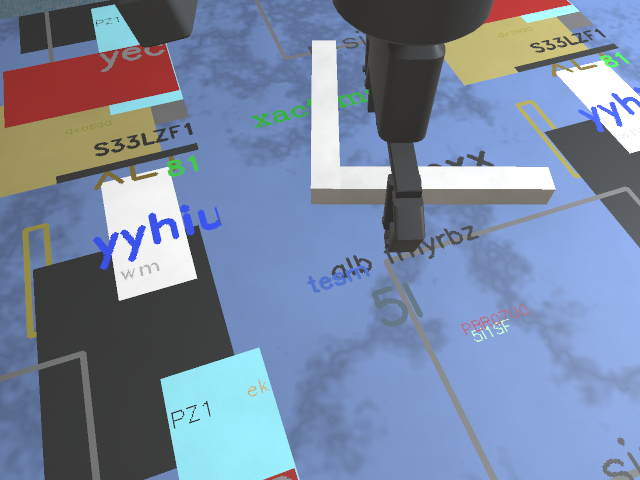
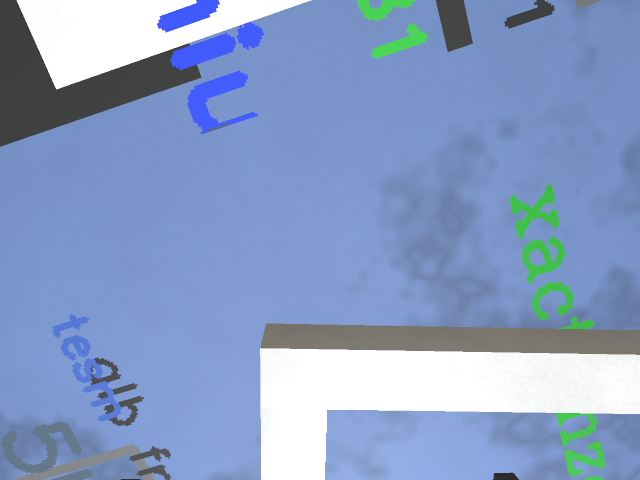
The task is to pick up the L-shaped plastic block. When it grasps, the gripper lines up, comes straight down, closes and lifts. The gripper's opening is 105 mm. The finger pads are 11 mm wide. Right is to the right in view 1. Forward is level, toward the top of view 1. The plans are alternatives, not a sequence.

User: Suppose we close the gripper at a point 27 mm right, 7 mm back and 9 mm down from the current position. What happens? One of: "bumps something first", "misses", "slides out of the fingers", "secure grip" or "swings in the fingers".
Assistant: secure grip

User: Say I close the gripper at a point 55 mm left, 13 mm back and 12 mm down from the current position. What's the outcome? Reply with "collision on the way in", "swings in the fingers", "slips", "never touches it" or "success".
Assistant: never touches it

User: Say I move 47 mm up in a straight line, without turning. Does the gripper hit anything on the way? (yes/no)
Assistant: no

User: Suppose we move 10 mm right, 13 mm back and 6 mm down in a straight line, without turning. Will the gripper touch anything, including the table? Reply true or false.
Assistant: false

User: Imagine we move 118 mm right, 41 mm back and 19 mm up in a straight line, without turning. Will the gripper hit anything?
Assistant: No.

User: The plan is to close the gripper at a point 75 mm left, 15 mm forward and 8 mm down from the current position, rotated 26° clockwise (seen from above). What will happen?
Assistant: A finger hits the L-shaped plastic block on the way in.

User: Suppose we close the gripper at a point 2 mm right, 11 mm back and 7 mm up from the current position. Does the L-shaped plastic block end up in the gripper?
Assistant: No
